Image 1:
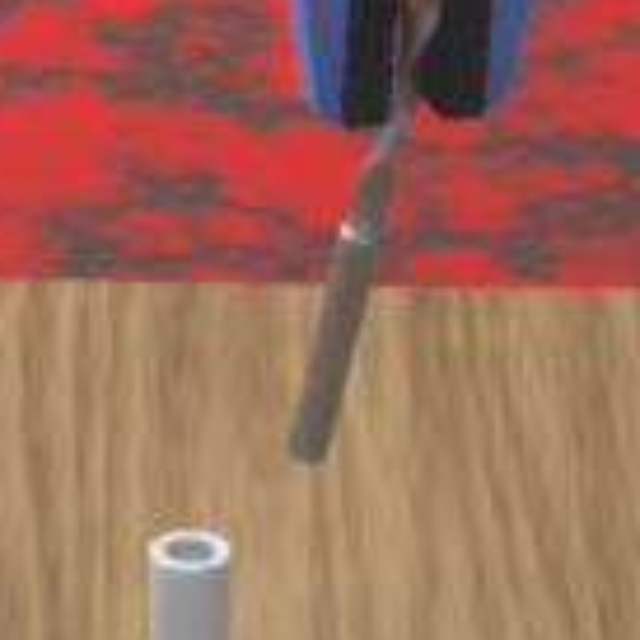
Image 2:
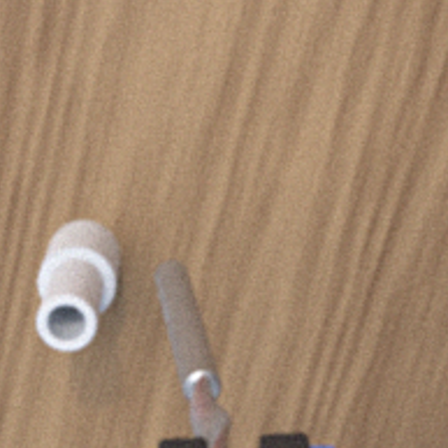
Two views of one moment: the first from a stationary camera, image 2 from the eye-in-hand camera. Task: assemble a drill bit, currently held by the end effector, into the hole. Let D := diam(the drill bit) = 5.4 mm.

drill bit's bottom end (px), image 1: (305, 453)
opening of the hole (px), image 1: (191, 549)
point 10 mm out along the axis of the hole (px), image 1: (192, 476)
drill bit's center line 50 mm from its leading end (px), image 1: (392, 112)
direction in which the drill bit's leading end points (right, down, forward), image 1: [-0.22, 0.83, 0.52]
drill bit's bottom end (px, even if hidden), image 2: (171, 273)
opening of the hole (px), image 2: (66, 324)
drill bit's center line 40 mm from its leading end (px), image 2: (211, 419)
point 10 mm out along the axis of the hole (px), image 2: (60, 347)
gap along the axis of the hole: 5.7 mm
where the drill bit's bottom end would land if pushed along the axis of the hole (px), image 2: (171, 261)
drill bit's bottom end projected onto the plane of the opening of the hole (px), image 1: (304, 494)
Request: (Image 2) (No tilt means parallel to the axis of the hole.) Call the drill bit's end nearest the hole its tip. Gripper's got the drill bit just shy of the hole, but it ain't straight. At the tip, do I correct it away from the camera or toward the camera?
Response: Away
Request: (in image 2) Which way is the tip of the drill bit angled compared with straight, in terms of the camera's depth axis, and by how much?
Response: Toward the camera, 8°
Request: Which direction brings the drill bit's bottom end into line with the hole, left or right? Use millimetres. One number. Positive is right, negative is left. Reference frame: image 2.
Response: -15.7
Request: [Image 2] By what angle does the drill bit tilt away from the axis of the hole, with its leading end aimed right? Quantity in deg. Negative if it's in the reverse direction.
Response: -10
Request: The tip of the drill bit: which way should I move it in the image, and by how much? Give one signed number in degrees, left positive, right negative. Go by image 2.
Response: -10°
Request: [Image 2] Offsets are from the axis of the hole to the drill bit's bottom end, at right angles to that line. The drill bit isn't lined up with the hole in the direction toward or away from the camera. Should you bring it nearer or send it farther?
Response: Farther
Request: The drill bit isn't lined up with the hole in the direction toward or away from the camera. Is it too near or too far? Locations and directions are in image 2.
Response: Too near
